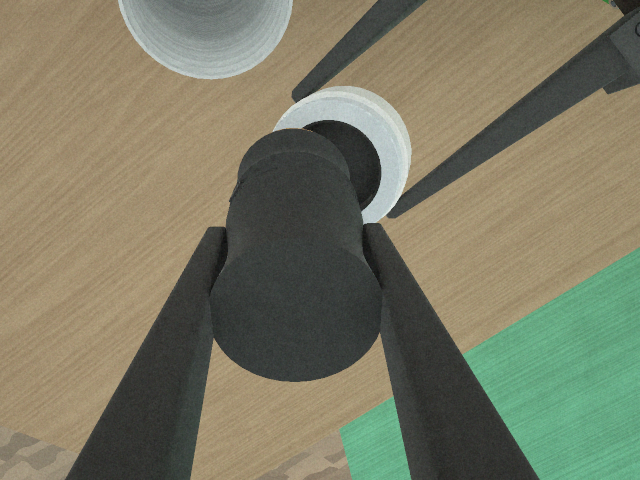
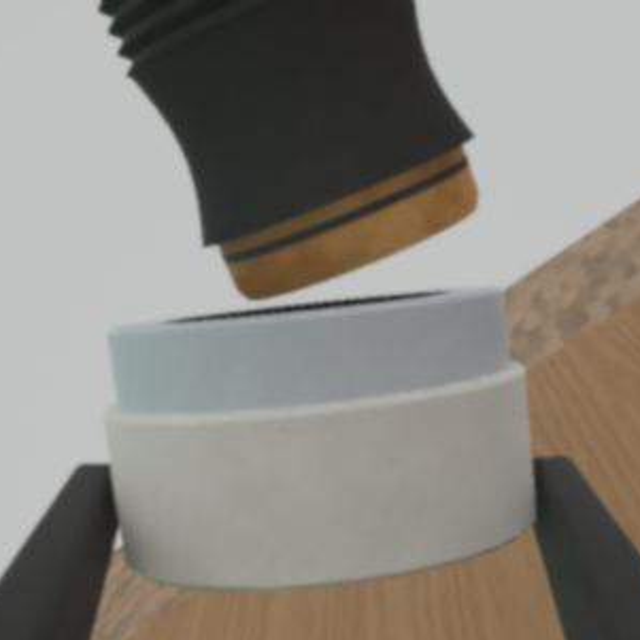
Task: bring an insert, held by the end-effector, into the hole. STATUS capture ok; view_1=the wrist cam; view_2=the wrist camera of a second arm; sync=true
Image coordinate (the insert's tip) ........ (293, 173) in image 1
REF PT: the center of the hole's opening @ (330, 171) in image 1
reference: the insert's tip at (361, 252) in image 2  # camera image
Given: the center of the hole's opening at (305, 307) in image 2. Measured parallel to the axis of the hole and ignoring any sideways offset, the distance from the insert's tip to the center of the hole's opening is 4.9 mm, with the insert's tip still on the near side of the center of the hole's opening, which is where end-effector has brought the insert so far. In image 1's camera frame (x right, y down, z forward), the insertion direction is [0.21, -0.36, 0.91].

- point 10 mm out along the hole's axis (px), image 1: (322, 180)
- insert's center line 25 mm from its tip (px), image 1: (294, 212)
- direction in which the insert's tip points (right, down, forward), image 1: [-0.05, -0.48, 0.88]
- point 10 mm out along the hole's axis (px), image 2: (294, 206)
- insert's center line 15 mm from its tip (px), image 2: (307, 115)
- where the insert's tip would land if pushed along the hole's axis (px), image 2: (365, 298)
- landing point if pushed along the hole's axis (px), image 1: (297, 169)

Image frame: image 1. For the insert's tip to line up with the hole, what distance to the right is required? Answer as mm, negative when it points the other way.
9.5

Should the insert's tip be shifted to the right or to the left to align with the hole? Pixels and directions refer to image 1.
right

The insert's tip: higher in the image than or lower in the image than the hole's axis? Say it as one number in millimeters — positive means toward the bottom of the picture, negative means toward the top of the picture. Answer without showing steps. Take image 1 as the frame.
-0.1

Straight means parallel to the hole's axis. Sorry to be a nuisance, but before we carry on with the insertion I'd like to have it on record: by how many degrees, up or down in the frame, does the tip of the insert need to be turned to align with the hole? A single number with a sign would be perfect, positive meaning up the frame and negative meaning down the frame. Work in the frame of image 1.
-7°

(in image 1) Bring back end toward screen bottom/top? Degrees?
Toward screen top, 7°

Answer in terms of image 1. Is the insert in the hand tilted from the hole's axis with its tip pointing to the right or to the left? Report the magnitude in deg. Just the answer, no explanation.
left, 15°

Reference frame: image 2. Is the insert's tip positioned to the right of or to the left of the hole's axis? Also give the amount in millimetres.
right, 6.4 mm

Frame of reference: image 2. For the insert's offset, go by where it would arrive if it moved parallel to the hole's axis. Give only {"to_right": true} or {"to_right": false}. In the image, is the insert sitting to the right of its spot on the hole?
{"to_right": true}

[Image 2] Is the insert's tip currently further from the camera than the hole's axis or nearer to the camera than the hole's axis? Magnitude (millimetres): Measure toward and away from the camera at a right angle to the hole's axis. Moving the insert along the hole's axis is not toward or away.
further, 7.1 mm
